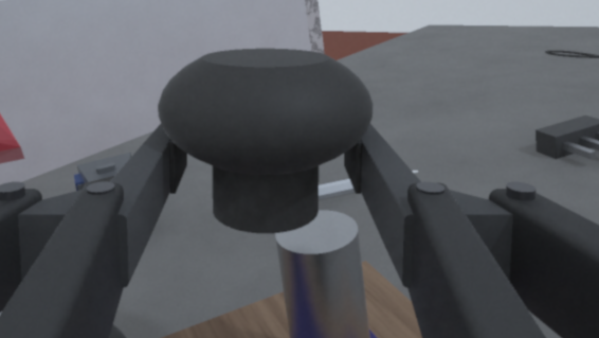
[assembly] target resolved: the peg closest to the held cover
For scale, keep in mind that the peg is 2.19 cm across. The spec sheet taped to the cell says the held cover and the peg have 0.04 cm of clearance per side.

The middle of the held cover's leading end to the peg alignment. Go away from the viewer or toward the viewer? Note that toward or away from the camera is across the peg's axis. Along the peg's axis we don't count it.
Away
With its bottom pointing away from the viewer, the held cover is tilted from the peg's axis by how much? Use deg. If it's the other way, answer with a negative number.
-3.1
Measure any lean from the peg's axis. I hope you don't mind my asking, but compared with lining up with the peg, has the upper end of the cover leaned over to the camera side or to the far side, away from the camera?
Far side
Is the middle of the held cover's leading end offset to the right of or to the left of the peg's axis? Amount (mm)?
Left, 12 mm
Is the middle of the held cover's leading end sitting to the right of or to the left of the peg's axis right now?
Left
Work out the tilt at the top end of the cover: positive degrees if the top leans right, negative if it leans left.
+7.7°
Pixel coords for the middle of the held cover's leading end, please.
[265, 209]
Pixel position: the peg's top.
[316, 230]
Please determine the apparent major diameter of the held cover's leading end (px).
105 px
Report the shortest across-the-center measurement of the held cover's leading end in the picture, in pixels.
45 px
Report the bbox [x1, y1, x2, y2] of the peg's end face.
[275, 210, 357, 253]
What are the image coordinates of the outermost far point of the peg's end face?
[312, 210]
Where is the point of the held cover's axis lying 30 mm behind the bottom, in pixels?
[265, 91]
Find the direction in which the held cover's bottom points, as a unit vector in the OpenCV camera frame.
[0.00, 0.99, 0.12]
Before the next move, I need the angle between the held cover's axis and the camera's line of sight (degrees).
66.2°
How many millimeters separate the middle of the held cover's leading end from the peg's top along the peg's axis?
11 mm
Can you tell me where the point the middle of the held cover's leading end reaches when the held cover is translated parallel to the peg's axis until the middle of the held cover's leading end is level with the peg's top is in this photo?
[271, 249]
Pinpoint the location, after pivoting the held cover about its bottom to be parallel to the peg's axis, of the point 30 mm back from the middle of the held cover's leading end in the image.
[248, 94]
